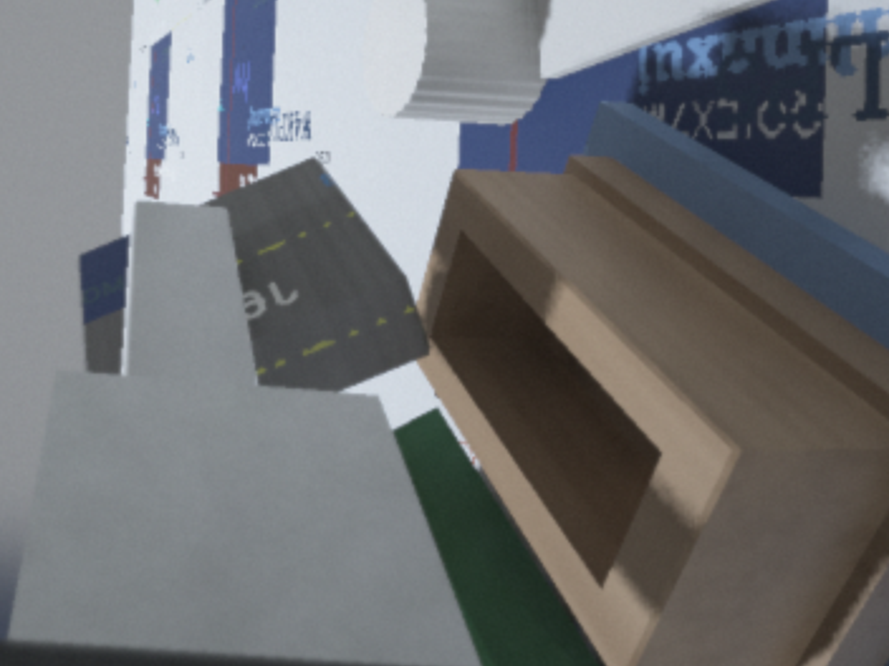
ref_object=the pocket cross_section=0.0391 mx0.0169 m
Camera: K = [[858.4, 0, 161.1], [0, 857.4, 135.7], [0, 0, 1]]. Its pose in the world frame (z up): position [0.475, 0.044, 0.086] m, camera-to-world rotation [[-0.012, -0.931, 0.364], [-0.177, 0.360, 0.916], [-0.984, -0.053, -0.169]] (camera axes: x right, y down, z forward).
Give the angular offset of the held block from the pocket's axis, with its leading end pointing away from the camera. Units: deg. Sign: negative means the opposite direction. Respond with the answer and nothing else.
-17
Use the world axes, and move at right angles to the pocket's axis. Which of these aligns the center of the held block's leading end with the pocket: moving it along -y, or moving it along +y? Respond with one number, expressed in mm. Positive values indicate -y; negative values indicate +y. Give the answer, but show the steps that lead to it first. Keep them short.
Move down in the image ≈ 16.0 mm, along [-0.98, 0.18, 0.00]
Move farther from the camera ≈ -12.9 mm, along [0.18, 0.98, 0.00]
y: 16.0 × 0.18 + -12.9 × 0.98 = -9.8 mm
So: 9.8
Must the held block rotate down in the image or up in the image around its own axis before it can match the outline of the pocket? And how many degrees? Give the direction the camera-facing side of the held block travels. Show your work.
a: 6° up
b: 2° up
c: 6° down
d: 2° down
Across its leading end, its midline runs from (357, 210) to (378, 272)
Matched to the pocket, that would run from (357, 211) to (378, 272)
So it's rolled about 2° up in the image
So: d
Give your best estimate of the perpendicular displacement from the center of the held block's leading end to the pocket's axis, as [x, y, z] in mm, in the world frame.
[-18.1, -9.8, 0.0]
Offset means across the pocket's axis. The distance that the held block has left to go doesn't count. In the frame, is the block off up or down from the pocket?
up
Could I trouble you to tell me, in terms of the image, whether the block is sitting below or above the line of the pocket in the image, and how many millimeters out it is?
Above, 16.0 mm
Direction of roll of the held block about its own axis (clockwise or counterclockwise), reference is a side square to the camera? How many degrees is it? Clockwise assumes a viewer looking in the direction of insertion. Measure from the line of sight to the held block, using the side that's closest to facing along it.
Clockwise, 34°
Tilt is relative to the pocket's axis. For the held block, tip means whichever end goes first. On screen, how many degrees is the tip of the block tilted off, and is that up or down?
23°, up
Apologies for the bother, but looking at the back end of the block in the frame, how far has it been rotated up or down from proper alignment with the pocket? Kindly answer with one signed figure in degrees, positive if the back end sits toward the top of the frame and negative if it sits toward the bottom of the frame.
-23°
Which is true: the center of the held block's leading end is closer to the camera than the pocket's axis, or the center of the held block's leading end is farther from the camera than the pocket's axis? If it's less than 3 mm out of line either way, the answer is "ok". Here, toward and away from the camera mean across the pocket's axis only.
Farther
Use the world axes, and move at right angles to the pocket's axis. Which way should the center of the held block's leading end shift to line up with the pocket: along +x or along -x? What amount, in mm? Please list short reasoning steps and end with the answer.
Move down in the image ≈ 16.0 mm, along [-0.98, 0.18, 0.00]
Move farther from the camera ≈ -12.9 mm, along [0.18, 0.98, 0.00]
x: 16.0 × -0.98 + -12.9 × 0.18 = -18.0 mm
So: -x, 18.0 mm
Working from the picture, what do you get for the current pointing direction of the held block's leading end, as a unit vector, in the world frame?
[0.34, -0.33, -0.88]
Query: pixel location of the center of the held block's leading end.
(368, 242)
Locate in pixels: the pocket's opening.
(520, 382)
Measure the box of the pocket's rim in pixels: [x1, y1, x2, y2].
[429, 228, 662, 590]
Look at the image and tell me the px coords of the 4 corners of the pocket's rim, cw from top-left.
(460, 228), (662, 453), (601, 590), (429, 336)
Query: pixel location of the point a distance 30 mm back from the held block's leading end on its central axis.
(151, 332)
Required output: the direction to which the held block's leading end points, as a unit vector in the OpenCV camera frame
[0.92, -0.39, -0.03]
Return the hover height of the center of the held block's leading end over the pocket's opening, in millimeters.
12.0 mm
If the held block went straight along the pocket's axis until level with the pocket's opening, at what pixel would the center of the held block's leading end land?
(455, 245)
